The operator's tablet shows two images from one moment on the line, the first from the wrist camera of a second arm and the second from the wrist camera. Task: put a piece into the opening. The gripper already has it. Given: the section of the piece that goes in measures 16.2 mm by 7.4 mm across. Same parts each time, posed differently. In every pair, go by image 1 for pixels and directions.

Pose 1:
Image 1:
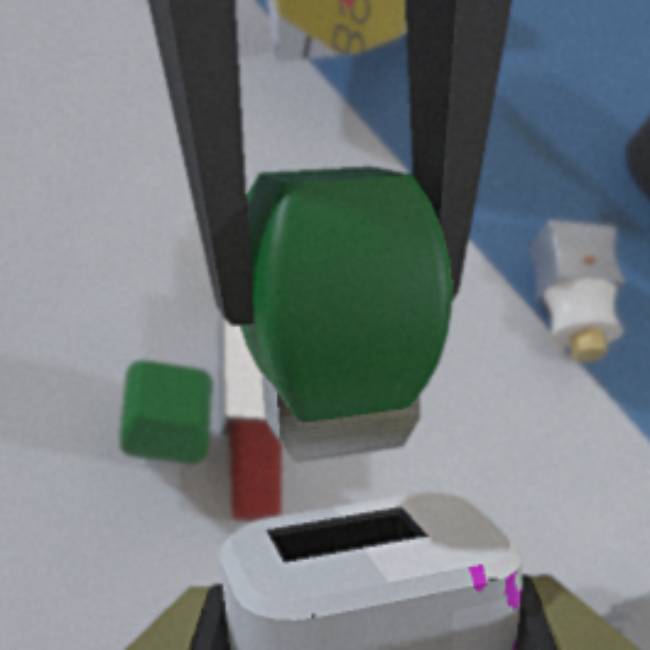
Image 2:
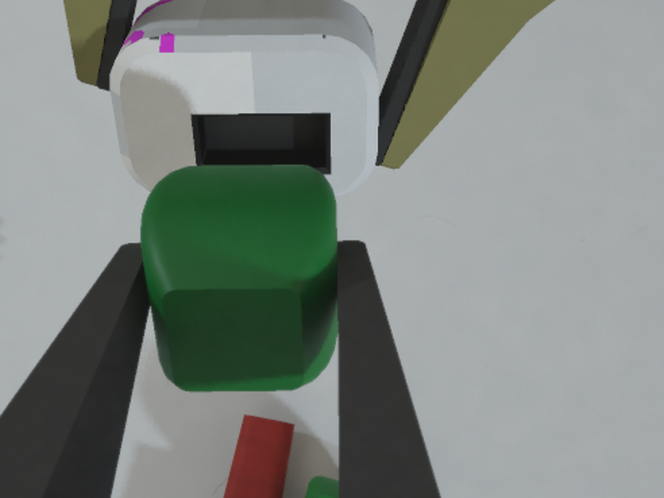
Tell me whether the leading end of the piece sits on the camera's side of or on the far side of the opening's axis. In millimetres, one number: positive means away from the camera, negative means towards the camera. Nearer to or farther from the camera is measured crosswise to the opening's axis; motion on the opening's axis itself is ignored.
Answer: 0

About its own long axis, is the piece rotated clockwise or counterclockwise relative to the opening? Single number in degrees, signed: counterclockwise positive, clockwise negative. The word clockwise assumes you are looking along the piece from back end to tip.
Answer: 0

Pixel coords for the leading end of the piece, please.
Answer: (342, 446)

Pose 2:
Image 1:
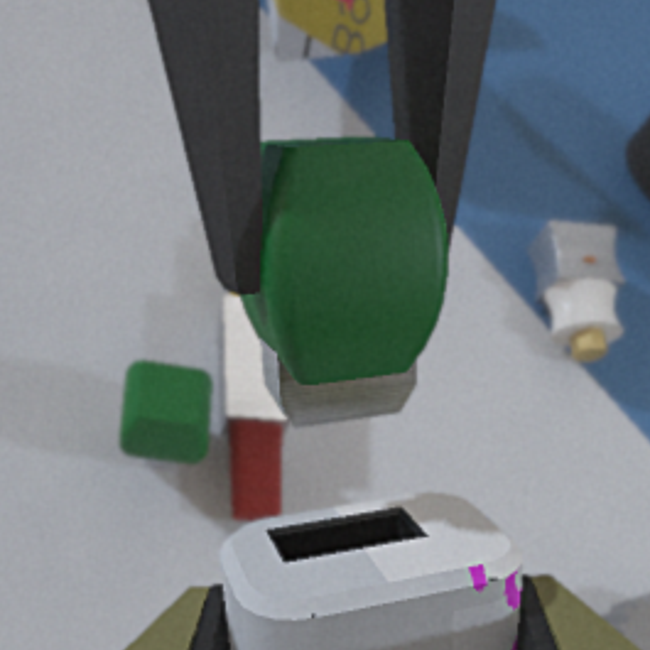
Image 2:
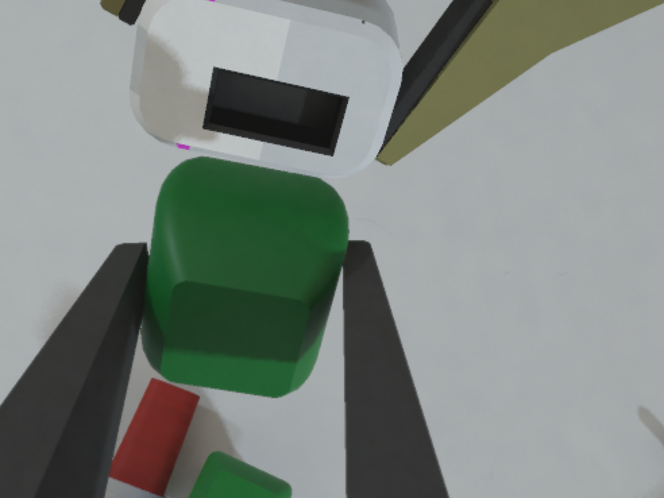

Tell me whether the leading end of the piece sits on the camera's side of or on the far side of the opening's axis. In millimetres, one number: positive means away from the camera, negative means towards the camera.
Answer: 4

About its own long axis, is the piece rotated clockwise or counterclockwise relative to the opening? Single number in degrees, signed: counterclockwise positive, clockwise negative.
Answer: 1

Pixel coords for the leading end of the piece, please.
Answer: (340, 413)

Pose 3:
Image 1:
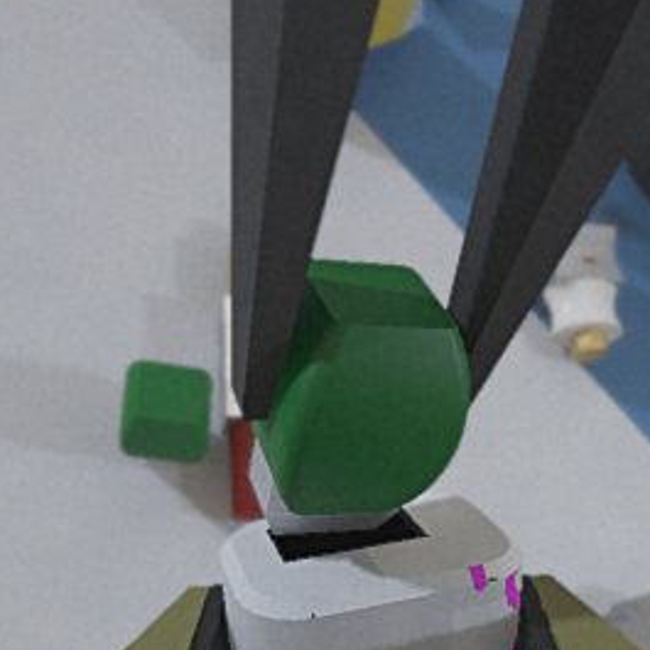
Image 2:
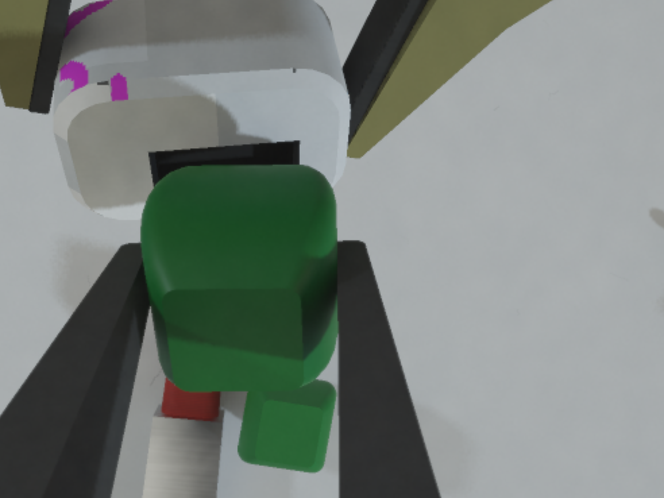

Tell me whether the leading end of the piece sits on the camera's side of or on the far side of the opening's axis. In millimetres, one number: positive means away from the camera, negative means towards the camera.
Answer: -1

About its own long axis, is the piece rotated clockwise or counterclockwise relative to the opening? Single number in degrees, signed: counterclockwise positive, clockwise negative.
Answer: 2

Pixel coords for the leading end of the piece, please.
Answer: (318, 515)
